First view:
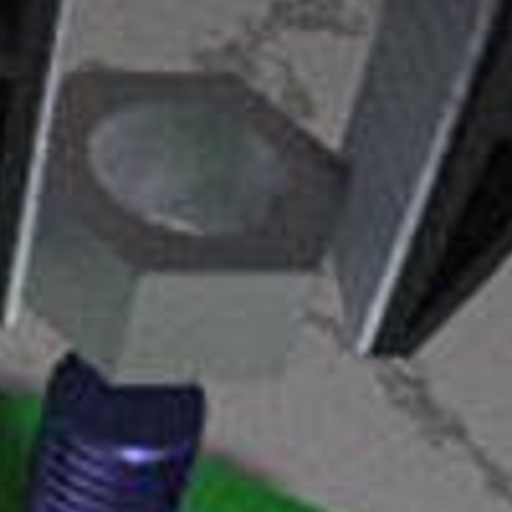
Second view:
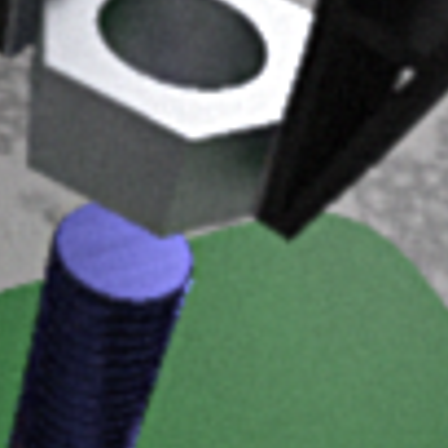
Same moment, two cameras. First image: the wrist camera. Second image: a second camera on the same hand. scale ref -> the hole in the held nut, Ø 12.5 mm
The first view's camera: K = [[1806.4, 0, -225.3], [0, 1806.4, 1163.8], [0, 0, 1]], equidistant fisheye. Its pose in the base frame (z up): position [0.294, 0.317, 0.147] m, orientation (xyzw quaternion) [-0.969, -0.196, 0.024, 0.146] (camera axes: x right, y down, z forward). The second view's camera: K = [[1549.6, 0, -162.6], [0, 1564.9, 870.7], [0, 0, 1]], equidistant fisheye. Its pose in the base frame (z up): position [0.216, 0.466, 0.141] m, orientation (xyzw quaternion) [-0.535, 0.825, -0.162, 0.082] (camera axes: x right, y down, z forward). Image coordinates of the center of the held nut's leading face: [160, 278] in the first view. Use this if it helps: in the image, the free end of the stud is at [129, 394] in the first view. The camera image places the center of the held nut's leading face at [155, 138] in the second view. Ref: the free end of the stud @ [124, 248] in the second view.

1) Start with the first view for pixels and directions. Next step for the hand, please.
It's lined up and straight, so guide it straight on.
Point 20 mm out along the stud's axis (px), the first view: [182, 190]
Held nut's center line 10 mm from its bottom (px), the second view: [182, 37]
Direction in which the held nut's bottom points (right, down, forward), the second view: [-0.04, 0.35, 0.94]
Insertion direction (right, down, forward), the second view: [-0.04, 0.35, 0.93]
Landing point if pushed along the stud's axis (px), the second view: [126, 247]
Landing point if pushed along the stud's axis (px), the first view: [129, 395]
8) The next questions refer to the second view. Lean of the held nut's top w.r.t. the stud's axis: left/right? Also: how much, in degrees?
0°
